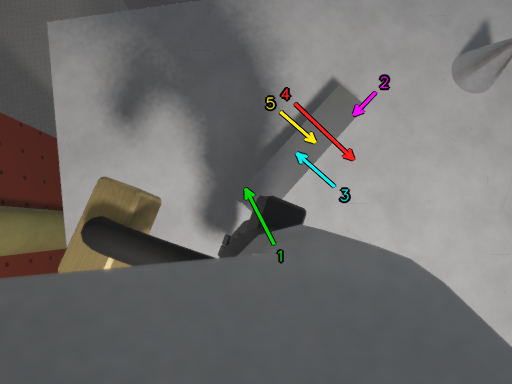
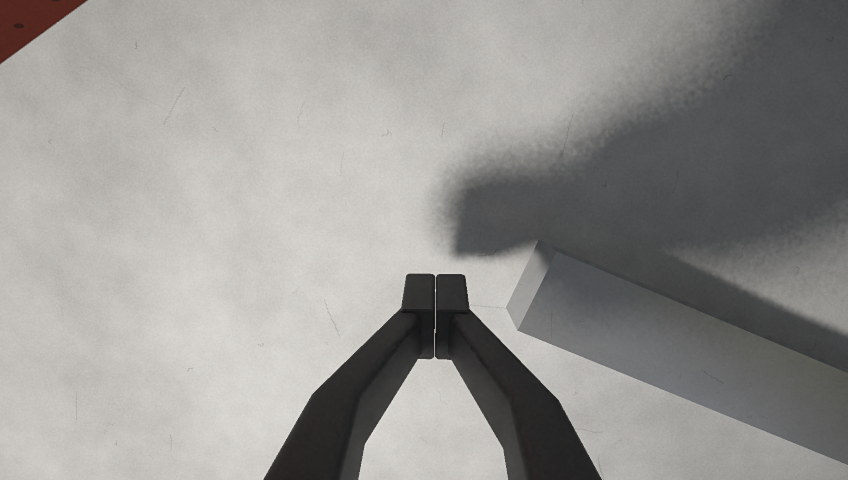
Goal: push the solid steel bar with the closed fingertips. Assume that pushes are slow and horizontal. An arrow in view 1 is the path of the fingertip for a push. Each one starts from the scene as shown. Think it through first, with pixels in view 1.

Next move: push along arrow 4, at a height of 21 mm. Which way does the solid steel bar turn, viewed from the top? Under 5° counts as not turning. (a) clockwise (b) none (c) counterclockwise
Center of mass: [300, 153]
Path: [295, 104] to [352, 158]
Looking along the push, its line passes 34 mm left of the center of mass.
Pushing on the left turns it clockwise.
Answer: a

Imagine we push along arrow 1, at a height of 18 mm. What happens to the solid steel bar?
Center of mass: [300, 153]
Path: [273, 243] to [246, 189]
Looking along the push, its line passes 72 mm left of the center of mass.
Pushing on the left turns it clockwise.
Answer: It slides, and turns clockwise by about 25° (seen from above).
